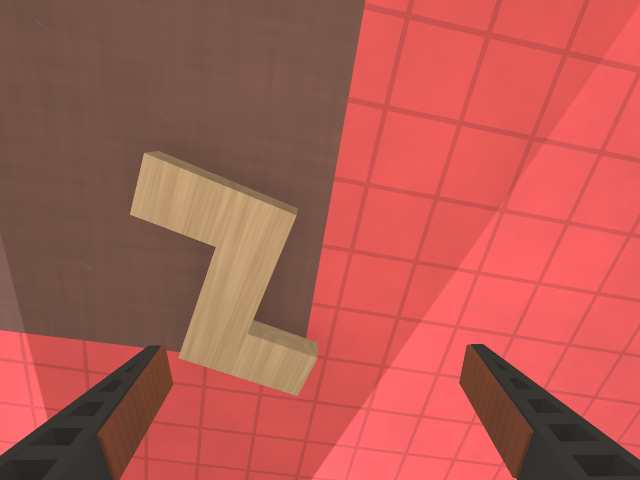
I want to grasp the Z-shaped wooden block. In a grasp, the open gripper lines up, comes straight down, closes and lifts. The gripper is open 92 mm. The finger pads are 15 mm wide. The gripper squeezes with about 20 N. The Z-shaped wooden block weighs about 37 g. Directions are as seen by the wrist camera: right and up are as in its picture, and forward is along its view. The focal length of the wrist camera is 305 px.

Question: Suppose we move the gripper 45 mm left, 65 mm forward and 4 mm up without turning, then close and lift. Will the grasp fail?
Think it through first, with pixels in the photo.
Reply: Open fingertips: (144, 306) and (319, 306)
Their height above the table: 2 mm
Way in: clear.
The fingers overlap it by 10 mm from their tips.
Width at the pads: 35 mm
Once gripped, the pads press on it about 10° from head-on.
Weight: about 37 g
Center of mass: (235, 286), 15 mm horizontally from the middle of where it's gripped
The pads can hold that.
Answer: No

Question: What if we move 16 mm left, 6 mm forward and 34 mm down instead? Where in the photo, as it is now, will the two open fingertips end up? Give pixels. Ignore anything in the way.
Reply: (132, 459) and (407, 456)

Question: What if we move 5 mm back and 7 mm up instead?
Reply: (161, 348) and (469, 347)

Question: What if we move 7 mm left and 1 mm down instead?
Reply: (148, 369) and (440, 368)

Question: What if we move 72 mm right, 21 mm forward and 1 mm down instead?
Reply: (386, 344) and (623, 342)

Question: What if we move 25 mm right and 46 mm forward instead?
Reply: (272, 324) and (470, 323)

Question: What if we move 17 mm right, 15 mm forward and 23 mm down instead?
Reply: (236, 411) and (489, 409)
